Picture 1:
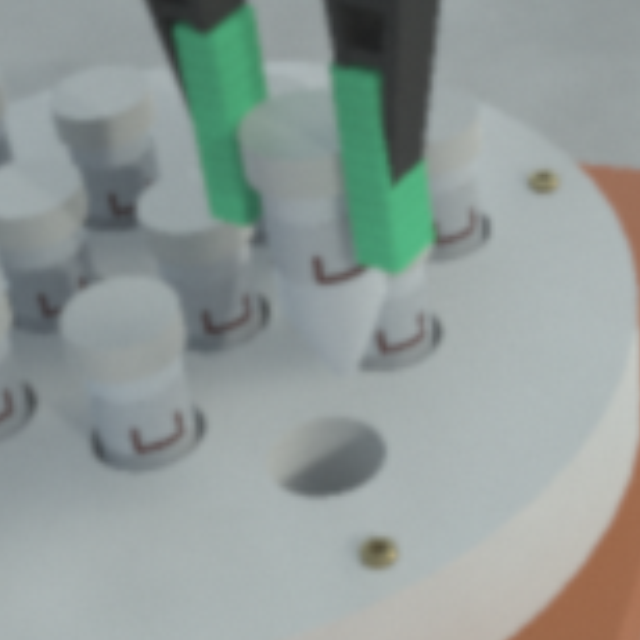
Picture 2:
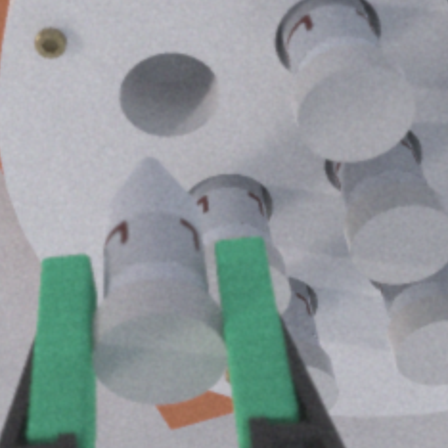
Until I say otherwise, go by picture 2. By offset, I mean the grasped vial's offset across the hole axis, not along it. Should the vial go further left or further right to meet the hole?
right

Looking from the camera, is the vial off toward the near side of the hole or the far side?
Far side

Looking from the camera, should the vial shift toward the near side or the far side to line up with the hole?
Near side

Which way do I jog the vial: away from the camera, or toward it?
toward
